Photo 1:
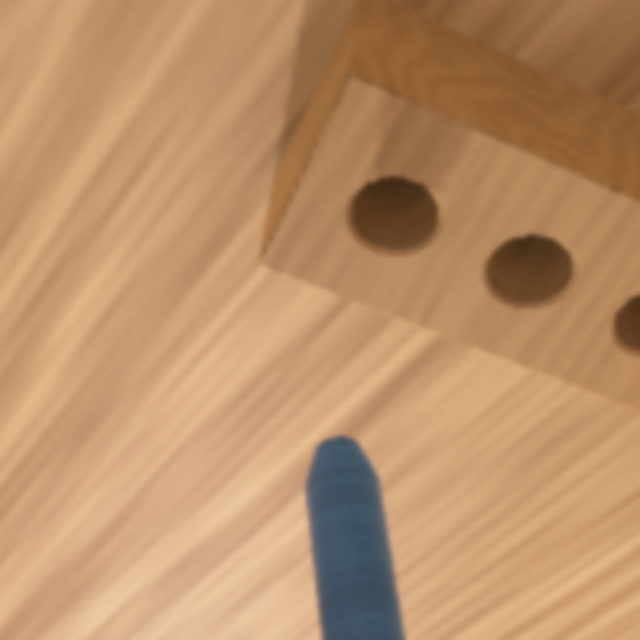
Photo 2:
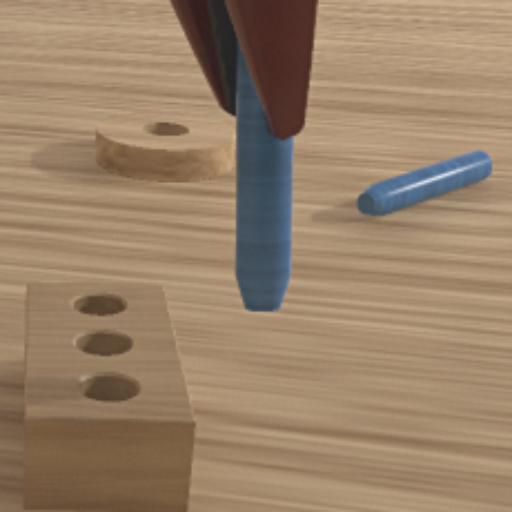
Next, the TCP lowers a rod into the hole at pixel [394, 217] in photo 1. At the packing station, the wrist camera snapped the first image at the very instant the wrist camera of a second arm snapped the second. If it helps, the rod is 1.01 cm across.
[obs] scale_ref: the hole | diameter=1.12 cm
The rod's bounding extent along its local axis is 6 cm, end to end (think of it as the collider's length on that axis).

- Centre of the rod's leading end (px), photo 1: (337, 452)
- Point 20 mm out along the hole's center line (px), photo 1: (384, 324)
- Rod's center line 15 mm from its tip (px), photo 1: (349, 540)
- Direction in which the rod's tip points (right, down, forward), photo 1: [-0.11, -0.77, 0.63]
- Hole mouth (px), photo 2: (108, 386)
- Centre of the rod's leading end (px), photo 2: (262, 307)
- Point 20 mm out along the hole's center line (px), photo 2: (113, 288)
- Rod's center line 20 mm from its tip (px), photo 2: (263, 200)
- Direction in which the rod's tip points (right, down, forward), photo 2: [0.05, 0.95, 0.30]
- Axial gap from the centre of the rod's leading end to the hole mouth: 14 mm
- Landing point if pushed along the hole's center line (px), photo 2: (254, 375)
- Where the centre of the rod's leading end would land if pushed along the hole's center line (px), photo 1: (346, 378)
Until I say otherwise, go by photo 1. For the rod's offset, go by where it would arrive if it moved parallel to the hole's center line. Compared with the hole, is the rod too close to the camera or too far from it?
Too far
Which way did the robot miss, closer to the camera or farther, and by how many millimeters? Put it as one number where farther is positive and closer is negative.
+29 mm
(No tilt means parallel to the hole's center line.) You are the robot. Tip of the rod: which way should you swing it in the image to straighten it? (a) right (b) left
a
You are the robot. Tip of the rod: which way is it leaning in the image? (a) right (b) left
b
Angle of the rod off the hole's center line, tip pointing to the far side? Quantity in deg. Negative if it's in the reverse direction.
0
